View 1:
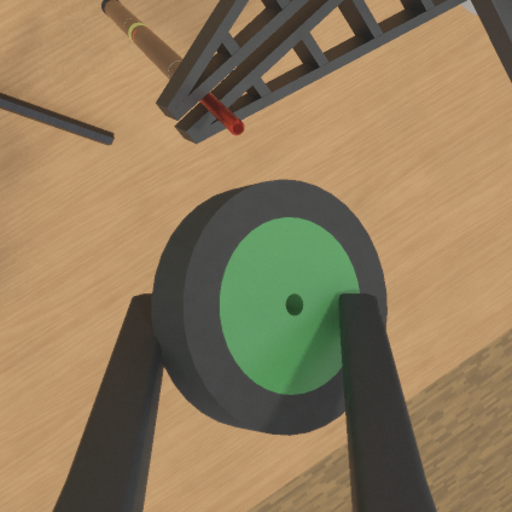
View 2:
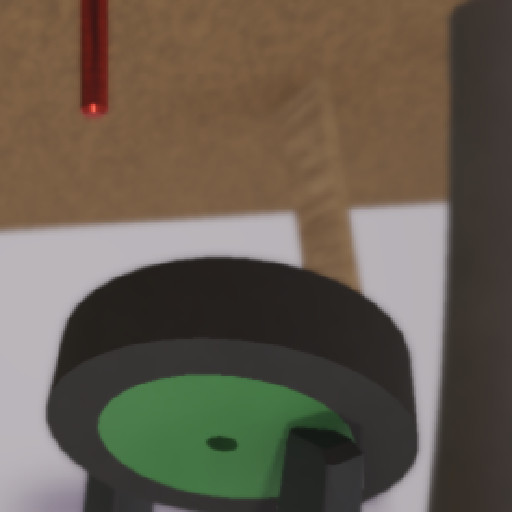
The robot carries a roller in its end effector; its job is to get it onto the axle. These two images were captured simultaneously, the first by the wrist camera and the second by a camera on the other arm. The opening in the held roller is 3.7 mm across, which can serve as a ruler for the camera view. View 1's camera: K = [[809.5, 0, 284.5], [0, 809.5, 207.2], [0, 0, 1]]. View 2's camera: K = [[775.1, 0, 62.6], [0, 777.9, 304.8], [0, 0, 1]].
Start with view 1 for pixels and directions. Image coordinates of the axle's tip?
(238, 128)

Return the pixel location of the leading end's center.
(256, 305)

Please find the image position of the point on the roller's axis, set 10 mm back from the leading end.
(290, 304)

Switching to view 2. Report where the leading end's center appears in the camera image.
(227, 363)

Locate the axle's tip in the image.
(94, 115)

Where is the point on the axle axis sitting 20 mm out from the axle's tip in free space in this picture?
(95, 304)

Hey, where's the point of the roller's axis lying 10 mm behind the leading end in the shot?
(222, 434)

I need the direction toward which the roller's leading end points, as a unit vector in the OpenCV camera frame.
[0.18, -0.79, 0.59]

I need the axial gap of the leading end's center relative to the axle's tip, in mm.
25.2 mm

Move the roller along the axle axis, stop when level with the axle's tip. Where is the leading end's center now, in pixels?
(222, 165)

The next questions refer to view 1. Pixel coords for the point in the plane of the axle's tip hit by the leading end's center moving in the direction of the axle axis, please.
(216, 245)

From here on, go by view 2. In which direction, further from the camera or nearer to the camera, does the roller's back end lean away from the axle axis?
nearer

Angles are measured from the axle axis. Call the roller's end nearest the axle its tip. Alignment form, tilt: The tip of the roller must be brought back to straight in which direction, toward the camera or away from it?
The tip must be brought back 31° toward the camera.

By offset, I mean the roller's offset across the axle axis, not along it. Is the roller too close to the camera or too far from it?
Too far

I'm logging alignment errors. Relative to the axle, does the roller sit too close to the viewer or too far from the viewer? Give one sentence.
It sits too far from the viewer.

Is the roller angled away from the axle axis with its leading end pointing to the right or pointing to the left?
right

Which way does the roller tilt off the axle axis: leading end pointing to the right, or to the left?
right

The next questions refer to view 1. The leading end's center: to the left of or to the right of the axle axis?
left

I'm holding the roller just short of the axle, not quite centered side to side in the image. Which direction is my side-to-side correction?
Rightward.
